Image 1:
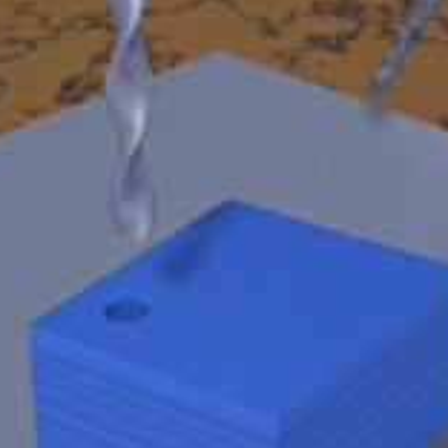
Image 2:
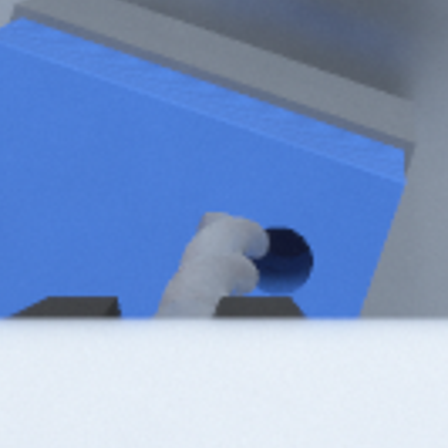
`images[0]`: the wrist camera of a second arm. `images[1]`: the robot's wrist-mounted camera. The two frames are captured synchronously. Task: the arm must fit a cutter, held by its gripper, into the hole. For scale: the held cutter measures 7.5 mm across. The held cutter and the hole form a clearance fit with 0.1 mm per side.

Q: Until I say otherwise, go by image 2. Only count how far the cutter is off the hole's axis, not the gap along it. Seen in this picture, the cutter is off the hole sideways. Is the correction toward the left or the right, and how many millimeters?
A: Toward the right, 3.6 mm
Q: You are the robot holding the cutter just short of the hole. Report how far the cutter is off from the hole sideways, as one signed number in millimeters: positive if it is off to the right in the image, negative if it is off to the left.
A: -3.6 mm
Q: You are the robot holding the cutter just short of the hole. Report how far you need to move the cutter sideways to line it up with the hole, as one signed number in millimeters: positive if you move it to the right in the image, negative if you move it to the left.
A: +3.6 mm
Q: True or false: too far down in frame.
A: False
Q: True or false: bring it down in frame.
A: True
